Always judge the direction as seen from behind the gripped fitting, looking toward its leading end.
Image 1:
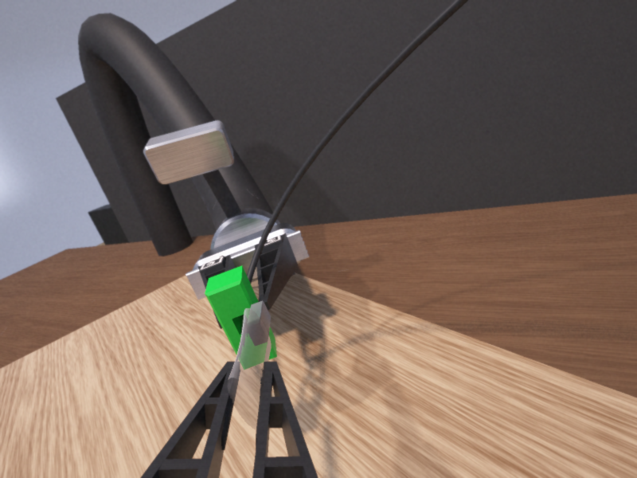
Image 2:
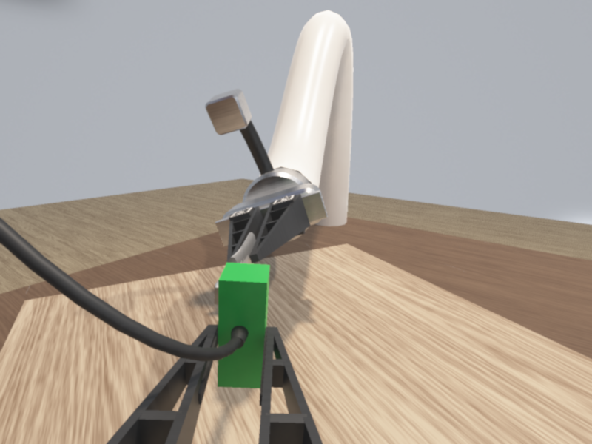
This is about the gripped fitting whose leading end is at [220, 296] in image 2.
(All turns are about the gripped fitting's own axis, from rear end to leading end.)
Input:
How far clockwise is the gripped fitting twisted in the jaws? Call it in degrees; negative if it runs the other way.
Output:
-23
